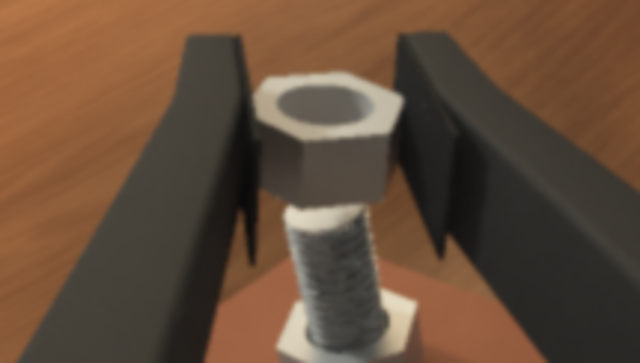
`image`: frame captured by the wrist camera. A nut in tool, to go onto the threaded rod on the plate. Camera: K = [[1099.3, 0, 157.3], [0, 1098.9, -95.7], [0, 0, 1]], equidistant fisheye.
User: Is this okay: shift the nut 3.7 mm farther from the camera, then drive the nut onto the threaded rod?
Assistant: Not yet. Tilt the nut's top 13° left, pivoting on its lower end. Then make that move, and guide it straight on.
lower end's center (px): (321, 172)
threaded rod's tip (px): (324, 208)
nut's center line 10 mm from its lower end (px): (325, 105)
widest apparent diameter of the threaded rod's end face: 82 px
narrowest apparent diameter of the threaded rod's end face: 42 px
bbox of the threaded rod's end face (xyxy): [284, 186, 365, 231]
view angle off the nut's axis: 61°
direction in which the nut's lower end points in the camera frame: [0.00, 0.97, 0.26]
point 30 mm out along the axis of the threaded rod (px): (285, 14)
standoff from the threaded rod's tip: 8.0 mm
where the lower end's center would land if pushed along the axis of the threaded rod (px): (330, 221)
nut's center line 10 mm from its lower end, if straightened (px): (308, 107)
